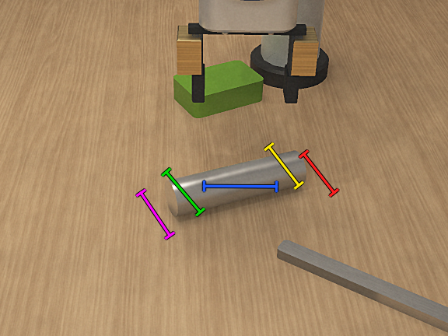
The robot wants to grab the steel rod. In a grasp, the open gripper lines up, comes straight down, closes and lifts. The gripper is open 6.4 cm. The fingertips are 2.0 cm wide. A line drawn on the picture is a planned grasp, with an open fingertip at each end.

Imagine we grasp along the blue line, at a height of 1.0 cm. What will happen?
A finger hits the steel rod on the way in.
